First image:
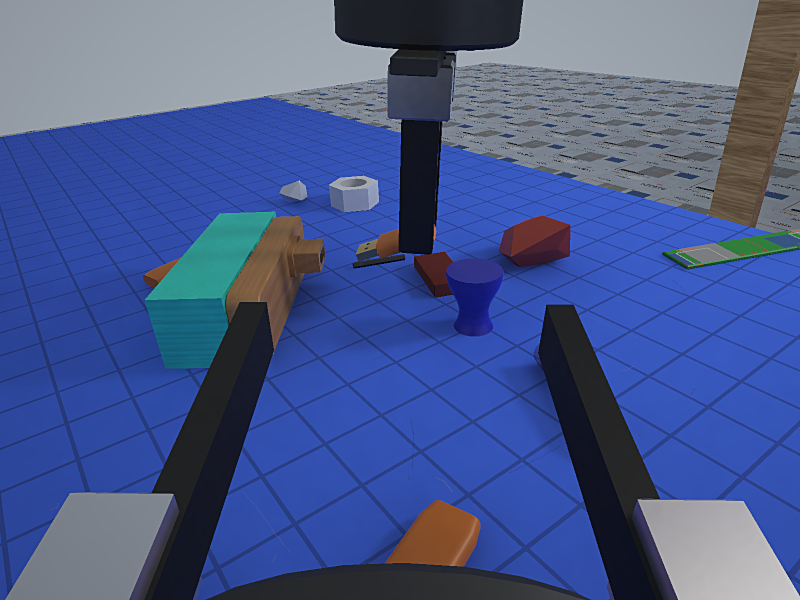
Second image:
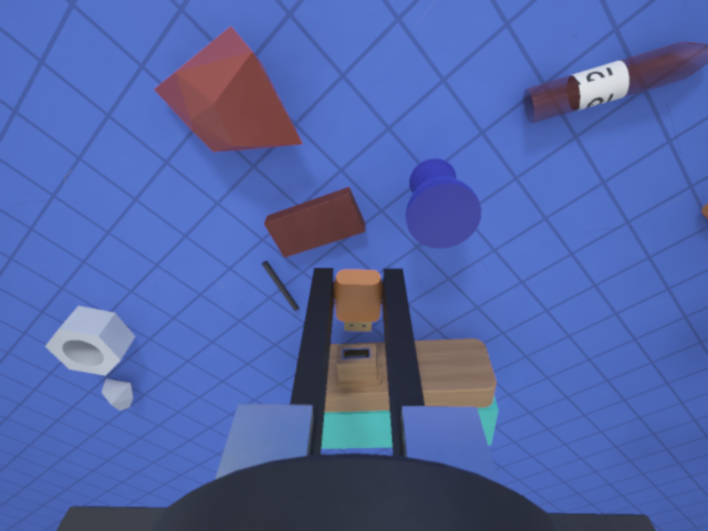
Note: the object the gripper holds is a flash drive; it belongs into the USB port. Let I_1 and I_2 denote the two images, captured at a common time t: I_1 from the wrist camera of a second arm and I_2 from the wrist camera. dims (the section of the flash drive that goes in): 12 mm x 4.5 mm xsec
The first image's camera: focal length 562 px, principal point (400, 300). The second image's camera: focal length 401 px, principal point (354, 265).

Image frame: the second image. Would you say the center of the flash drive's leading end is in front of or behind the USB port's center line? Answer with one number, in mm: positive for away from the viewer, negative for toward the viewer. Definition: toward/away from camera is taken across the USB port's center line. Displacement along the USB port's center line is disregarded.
-2.1
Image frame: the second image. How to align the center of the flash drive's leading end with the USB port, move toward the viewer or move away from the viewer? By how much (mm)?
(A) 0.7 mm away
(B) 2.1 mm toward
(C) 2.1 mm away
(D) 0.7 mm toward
C
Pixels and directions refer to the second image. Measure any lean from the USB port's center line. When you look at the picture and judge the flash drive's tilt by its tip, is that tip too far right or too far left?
The tip is too far left.
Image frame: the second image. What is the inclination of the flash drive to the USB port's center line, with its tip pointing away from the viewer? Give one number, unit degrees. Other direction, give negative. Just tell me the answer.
19
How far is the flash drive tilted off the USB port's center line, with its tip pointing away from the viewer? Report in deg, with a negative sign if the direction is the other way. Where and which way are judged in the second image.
19
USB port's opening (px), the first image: (322, 255)
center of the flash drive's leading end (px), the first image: (359, 253)
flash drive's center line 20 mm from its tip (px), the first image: (394, 242)
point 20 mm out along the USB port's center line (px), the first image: (359, 254)
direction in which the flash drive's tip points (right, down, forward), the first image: [-0.93, 0.26, 0.28]
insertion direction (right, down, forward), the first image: [-1.00, 0.02, 0.05]
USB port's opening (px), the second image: (356, 353)
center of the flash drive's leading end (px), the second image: (357, 326)
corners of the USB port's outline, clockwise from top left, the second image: (343, 350), (369, 349), (369, 357), (342, 358)
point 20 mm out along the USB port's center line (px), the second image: (352, 324)
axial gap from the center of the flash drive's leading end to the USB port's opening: 20.0 mm
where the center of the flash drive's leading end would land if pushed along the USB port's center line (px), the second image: (361, 356)
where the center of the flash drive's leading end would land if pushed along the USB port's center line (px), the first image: (321, 254)
